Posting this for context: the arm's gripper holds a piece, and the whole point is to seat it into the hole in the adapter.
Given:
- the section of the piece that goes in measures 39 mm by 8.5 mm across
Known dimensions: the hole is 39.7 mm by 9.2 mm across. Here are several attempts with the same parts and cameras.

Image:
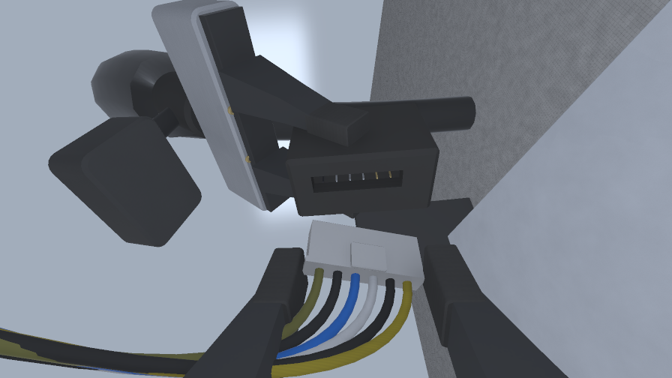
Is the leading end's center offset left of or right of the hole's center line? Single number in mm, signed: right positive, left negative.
0
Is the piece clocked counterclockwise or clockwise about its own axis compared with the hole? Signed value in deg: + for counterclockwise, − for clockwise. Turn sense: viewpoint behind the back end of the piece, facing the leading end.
-18
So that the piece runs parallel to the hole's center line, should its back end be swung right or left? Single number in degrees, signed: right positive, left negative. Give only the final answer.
3
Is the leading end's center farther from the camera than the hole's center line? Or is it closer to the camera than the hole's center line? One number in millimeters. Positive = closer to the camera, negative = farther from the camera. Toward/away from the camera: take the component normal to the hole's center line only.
-2
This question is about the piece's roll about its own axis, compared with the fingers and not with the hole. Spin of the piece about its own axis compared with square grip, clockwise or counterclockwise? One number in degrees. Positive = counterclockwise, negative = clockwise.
-18
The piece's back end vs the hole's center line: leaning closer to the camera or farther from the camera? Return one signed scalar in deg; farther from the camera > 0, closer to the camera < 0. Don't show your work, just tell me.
4
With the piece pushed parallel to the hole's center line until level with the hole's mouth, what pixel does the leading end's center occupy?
(357, 185)
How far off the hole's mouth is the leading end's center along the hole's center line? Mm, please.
28 mm

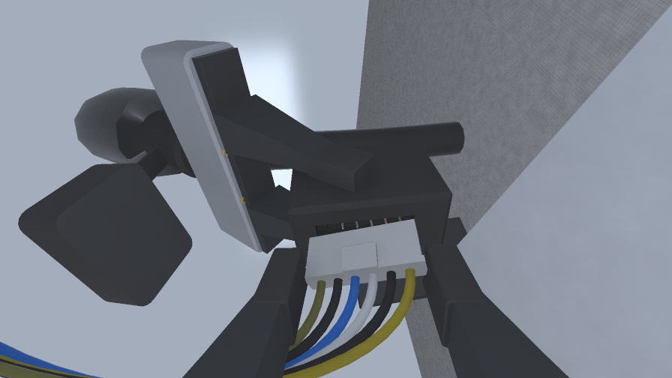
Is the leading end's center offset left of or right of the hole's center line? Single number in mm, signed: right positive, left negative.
-1
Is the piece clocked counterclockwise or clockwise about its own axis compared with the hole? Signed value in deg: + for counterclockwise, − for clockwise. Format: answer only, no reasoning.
14
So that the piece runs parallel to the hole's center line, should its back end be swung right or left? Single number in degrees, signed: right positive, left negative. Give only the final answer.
7
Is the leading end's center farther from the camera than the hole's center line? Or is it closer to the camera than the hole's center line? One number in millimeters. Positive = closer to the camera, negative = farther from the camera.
6
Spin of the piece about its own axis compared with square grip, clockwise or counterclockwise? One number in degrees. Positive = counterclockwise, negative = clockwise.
14
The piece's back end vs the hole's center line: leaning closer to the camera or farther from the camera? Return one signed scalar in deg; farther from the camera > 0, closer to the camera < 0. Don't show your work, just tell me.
8
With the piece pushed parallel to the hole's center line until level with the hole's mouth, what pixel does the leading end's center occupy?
(359, 219)
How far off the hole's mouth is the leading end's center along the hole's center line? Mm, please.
9 mm

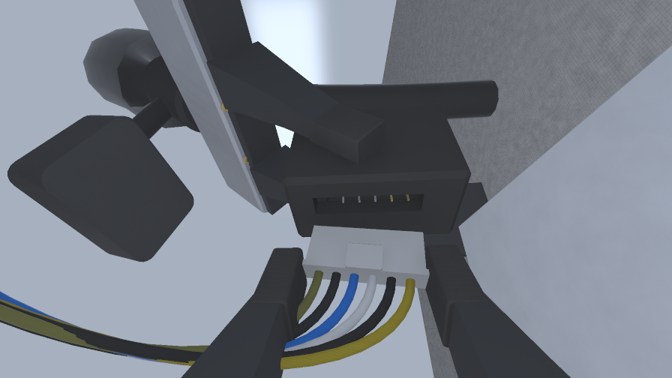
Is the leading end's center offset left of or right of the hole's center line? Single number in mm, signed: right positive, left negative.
-1
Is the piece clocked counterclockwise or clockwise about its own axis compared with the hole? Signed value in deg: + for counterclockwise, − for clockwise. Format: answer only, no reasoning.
0
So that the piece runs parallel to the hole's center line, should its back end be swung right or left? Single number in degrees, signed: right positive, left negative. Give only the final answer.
6
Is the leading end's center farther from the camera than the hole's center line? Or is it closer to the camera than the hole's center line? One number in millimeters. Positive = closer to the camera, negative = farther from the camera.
-8
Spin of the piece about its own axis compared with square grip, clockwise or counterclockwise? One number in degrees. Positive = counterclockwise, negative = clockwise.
0
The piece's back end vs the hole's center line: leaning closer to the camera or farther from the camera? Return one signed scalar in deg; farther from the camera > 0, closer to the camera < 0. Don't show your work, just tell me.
-1
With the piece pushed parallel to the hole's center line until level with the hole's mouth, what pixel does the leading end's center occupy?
(366, 218)
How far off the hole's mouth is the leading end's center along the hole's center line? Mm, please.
8 mm

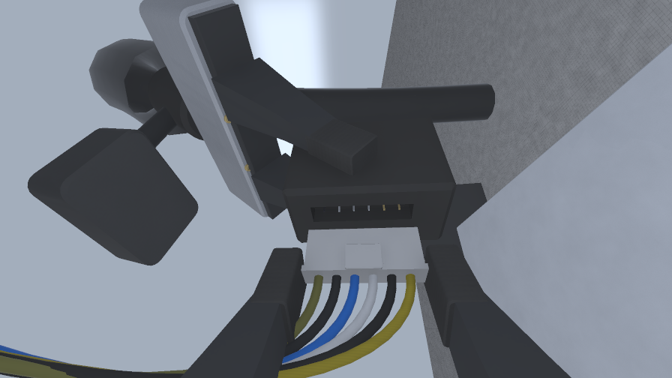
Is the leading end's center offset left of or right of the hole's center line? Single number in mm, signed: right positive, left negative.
0
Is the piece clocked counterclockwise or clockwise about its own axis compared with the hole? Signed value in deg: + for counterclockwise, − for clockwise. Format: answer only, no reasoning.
0
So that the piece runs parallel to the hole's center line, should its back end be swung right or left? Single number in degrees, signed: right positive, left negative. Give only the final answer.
0
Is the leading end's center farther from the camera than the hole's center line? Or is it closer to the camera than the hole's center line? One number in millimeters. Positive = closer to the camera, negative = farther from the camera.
0
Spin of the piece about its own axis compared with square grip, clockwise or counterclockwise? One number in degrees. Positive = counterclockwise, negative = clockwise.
0
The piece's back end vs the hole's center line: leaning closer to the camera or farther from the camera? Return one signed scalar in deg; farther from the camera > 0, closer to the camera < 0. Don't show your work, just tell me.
0
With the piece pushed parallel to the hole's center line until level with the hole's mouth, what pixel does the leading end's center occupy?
(361, 213)
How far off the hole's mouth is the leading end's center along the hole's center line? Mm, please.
10 mm
